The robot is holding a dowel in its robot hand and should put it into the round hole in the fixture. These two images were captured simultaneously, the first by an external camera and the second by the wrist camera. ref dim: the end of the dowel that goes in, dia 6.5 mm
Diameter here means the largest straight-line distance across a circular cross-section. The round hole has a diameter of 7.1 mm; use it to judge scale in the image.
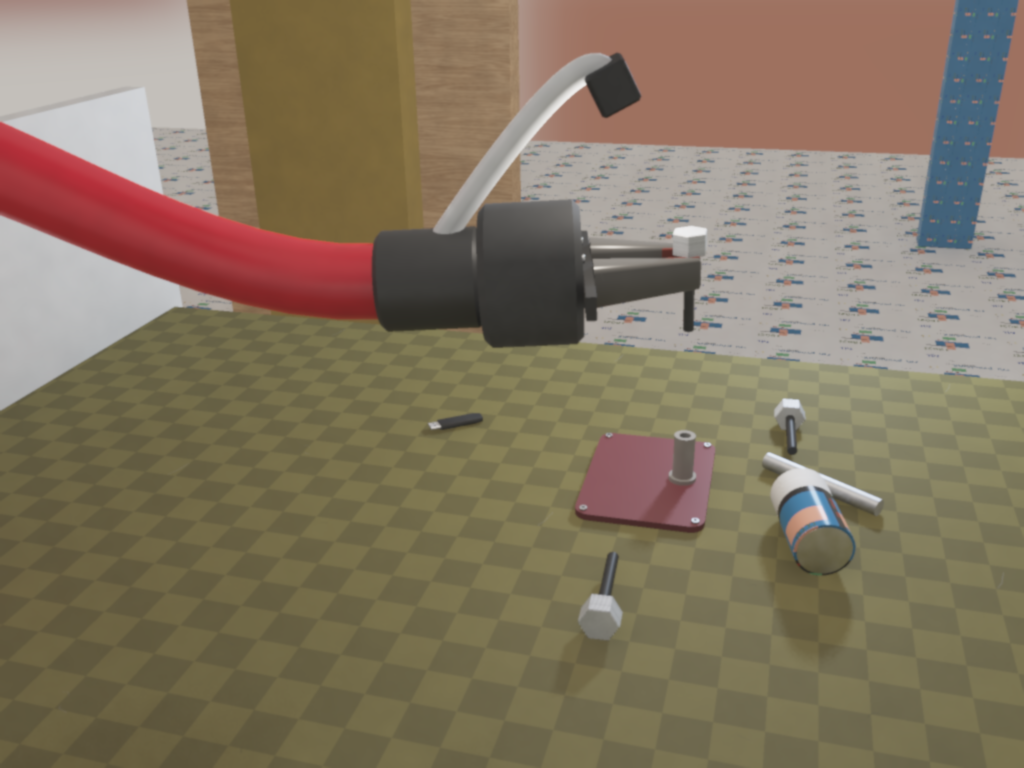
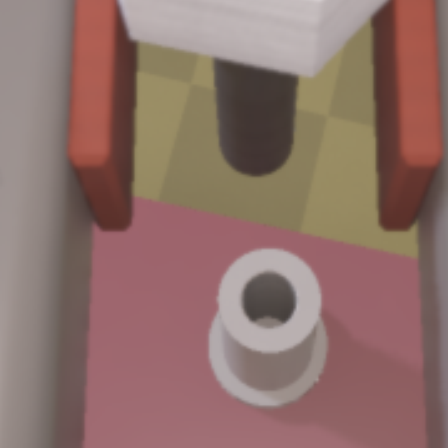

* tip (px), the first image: (688, 330)
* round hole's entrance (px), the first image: (685, 435)
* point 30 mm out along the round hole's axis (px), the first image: (688, 391)
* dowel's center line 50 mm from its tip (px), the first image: (689, 248)
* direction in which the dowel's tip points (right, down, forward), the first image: [0.06, 0.90, 0.43]
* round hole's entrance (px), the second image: (269, 299)
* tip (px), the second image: (256, 141)
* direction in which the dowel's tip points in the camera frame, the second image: [0.00, 0.42, 0.91]
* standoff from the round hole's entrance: 69.1 mm
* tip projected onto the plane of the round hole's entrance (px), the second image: (255, 314)
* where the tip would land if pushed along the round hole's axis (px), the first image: (681, 434)
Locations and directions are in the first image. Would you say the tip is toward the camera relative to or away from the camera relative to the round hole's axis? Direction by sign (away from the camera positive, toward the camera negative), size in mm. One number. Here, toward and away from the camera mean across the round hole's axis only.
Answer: +1.5
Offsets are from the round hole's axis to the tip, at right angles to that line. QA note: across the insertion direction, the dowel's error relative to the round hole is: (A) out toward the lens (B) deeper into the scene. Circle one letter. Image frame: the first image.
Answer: B
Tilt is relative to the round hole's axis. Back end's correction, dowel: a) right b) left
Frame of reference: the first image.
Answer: a
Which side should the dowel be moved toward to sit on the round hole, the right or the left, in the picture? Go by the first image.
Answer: right
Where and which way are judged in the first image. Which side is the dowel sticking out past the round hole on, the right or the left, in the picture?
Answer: left
